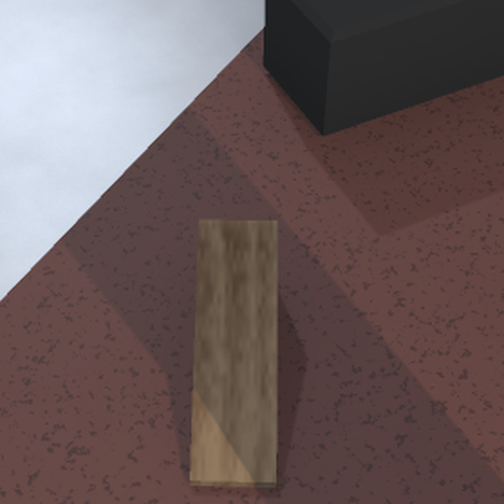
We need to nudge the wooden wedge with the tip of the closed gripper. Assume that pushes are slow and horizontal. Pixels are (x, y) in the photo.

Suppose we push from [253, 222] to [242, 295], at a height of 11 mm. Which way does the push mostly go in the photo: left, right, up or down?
down

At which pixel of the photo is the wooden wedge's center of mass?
[236, 328]

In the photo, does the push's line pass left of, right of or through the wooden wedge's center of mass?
Through it

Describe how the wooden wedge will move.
It slides along with almost no turn.
